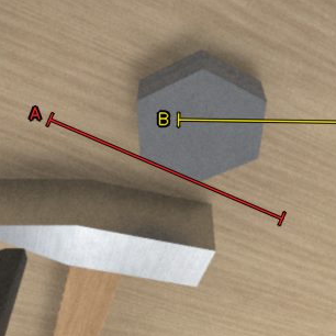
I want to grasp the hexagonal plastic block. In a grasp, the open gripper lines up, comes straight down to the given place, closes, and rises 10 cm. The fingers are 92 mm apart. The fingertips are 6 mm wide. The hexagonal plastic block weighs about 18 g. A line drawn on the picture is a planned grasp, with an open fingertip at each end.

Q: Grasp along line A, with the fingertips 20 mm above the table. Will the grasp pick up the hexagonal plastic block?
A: No.
